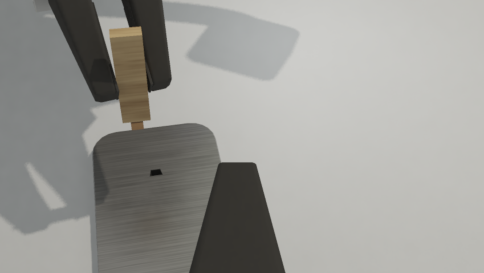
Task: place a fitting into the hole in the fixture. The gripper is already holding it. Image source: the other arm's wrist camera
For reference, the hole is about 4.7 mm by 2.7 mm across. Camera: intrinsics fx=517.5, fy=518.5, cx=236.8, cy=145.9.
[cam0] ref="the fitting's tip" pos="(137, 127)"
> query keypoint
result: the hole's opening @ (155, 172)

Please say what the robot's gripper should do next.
Swing the fitting's top 9.4° towards the camera, pivoting on its leading end. Move the fitting 4 mm right and 1 mm away from the camera. Then guide it straight in.
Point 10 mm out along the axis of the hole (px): (153, 157)
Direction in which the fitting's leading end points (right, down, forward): [-0.04, 0.73, 0.68]
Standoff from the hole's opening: 29 mm
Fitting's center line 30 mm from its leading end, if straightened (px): (127, 62)
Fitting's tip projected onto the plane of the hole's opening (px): (145, 176)
